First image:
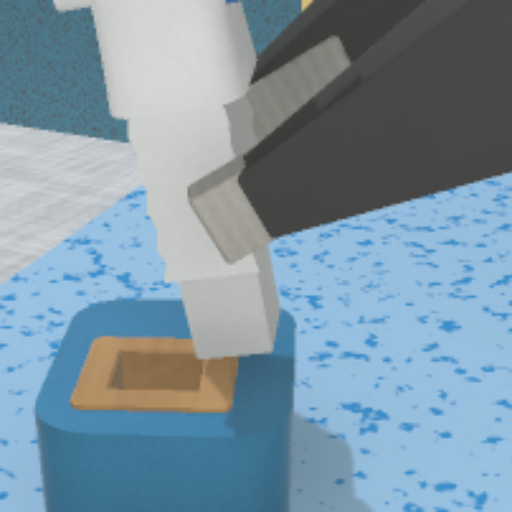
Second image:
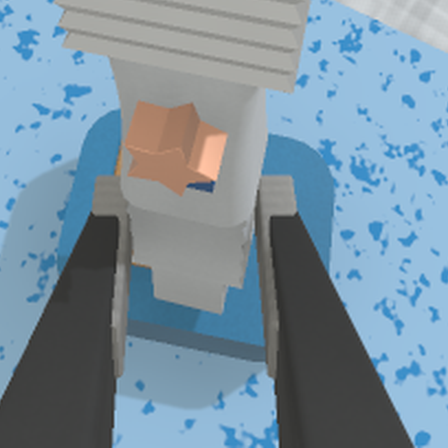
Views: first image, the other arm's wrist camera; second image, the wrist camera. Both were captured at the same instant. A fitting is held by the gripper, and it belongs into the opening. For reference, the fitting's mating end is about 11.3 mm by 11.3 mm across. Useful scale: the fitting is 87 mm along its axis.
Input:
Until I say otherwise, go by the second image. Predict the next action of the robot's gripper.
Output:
Tilt the fitting's top 5° to the right and 11° toward the bottom of the picture, pivoting on its tip. Roll it 4° anticlockwise, as seen from its top. Move the fitting 0.4 cm to the left and 1.2 cm toward the top of the picture. Then guide it straight in.

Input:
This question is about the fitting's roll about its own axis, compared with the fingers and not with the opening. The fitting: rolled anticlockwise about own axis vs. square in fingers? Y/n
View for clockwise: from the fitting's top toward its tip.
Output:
no
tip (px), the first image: (240, 336)
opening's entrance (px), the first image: (158, 368)
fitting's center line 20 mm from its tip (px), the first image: (212, 212)
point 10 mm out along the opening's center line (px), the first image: (155, 304)
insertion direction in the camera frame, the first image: [0.00, 0.84, 0.54]
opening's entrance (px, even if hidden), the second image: (173, 202)
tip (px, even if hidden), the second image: (195, 274)
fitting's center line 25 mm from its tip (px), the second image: (195, 202)
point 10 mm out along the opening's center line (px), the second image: (177, 185)
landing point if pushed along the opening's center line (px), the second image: (194, 277)
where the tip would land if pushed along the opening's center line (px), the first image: (240, 353)

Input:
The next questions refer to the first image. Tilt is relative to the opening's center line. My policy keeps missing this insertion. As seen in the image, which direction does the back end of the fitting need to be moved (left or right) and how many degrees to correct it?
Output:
Right, 11 degrees
